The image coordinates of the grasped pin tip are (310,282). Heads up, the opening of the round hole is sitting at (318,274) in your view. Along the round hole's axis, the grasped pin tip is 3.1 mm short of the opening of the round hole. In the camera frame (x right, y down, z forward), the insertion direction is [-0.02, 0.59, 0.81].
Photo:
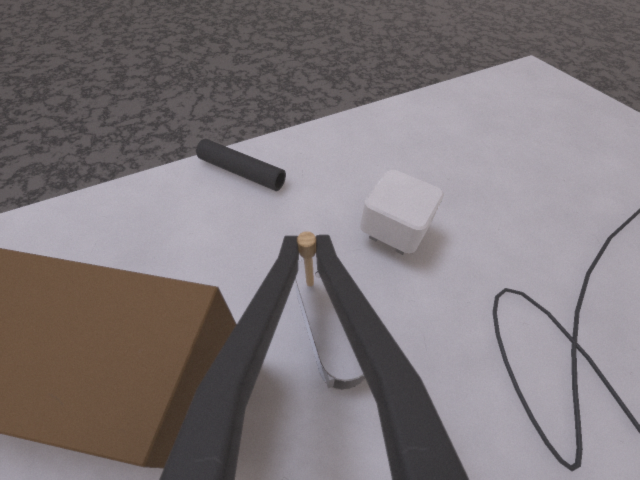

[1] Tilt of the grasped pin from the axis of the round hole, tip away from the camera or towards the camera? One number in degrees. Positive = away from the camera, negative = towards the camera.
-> 4
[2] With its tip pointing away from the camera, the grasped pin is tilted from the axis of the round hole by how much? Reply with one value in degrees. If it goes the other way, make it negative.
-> 4
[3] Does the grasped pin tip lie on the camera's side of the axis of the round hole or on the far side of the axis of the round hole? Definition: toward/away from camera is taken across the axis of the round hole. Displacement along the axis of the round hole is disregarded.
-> Camera's side
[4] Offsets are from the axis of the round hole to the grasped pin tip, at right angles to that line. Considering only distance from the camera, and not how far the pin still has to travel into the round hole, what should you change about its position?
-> Move it farther from the camera
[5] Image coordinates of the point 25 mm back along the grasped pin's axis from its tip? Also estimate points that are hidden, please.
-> (308,263)
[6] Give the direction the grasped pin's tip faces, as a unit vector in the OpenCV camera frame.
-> [0.01, 0.53, 0.85]
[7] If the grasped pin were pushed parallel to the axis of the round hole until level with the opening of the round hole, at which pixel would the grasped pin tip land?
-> (310,285)
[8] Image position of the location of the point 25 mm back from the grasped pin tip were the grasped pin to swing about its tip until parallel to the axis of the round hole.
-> (310,260)
